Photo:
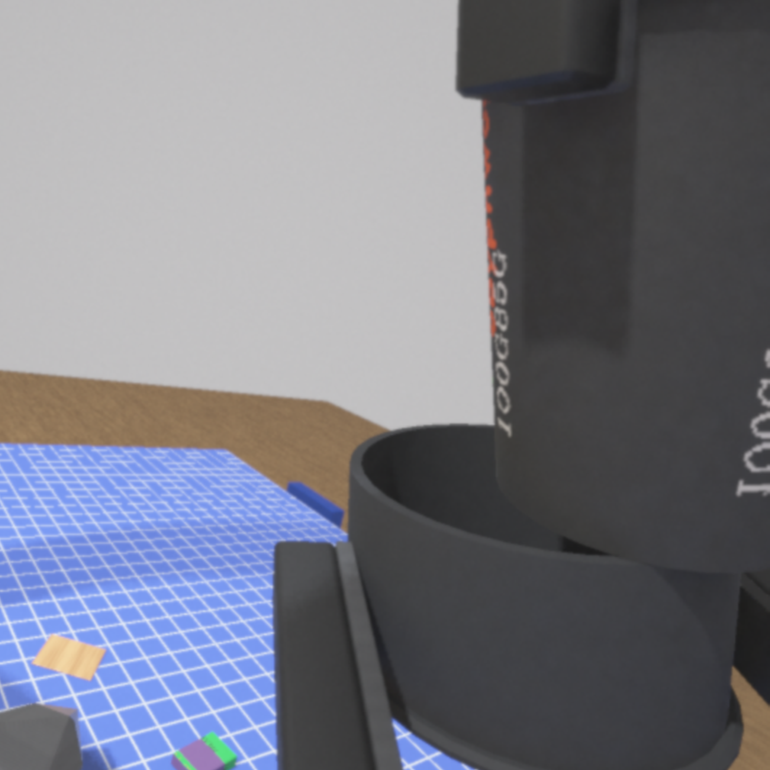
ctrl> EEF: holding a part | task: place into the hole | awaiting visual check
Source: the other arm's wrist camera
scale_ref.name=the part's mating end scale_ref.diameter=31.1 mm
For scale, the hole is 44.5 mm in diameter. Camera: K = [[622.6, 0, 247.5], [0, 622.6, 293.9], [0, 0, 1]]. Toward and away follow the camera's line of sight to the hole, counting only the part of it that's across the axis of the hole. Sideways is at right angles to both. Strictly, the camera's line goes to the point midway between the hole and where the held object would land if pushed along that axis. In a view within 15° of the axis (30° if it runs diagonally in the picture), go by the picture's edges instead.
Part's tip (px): [632, 496]
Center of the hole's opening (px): [524, 474]
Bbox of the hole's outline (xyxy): [361, 426, 726, 555]
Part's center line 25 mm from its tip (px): [652, 294]
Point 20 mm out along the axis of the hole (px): [532, 331]
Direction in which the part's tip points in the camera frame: [0.01, 0.99, 0.16]
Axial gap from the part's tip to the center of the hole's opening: 1 mm
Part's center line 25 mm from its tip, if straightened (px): [647, 292]
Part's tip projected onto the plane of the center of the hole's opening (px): [632, 506]
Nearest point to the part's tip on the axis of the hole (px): [525, 465]
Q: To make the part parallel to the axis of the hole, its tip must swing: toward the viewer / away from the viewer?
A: Toward
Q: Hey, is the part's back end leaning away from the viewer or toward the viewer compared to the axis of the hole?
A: Toward
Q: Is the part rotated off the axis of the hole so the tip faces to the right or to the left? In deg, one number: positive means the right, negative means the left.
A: -1
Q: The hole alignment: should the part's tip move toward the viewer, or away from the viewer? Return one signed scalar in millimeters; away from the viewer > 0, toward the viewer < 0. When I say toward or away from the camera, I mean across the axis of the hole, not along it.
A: 5
